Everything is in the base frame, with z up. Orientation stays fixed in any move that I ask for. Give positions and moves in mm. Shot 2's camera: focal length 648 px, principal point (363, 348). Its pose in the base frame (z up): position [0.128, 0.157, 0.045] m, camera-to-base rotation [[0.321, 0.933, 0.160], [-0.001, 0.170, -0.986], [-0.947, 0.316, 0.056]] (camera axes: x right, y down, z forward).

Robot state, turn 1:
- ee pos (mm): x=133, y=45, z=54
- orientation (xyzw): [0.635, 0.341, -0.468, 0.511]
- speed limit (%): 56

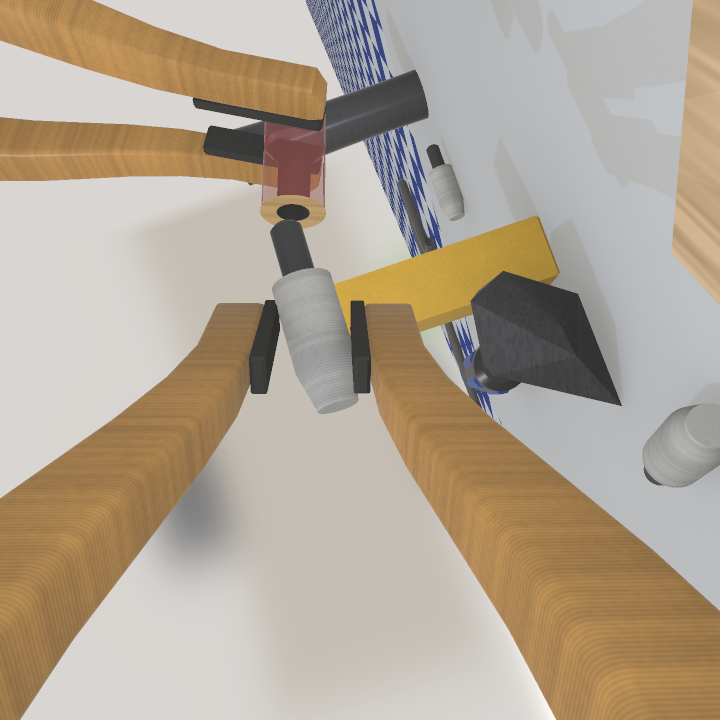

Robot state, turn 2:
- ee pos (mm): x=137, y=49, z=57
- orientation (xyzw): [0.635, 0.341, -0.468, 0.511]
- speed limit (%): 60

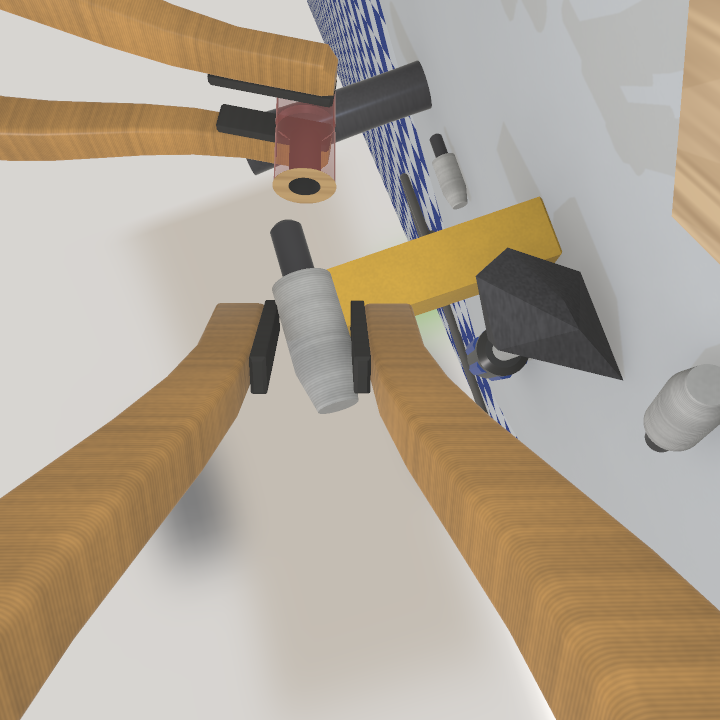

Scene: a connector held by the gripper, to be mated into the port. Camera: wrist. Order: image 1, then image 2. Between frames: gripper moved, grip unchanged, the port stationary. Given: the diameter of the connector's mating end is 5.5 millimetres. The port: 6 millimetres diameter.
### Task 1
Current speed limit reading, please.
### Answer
60%
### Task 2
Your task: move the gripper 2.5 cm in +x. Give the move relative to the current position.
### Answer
x=25, y=0, z=0
